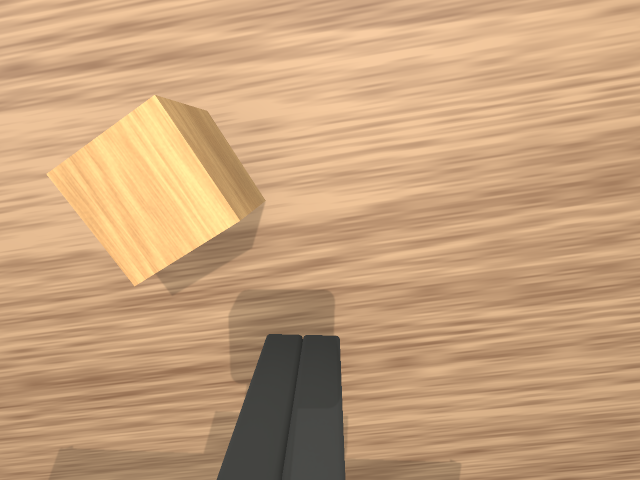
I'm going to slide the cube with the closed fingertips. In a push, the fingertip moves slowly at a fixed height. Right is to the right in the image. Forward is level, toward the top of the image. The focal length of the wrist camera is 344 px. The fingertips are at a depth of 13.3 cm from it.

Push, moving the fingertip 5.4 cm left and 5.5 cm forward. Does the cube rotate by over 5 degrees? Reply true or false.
true
